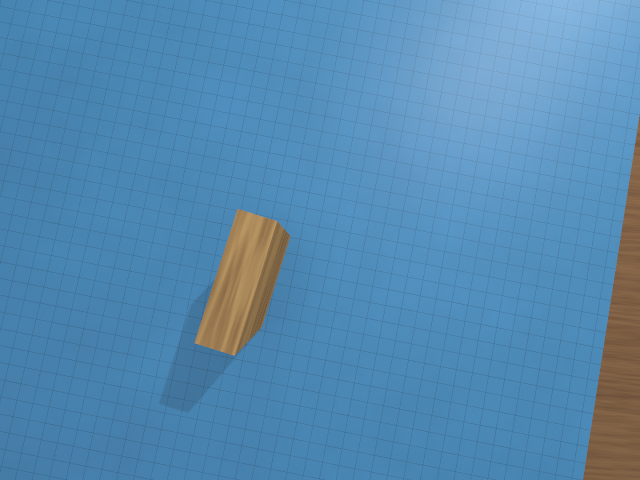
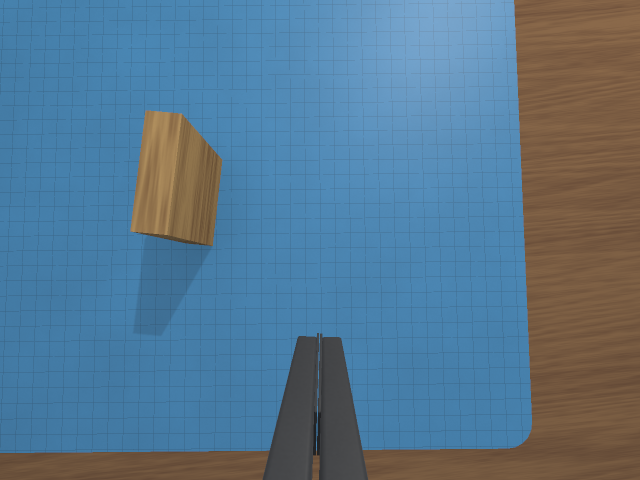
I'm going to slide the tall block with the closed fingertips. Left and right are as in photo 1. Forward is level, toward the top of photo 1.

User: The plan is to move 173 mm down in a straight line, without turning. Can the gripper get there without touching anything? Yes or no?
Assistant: No
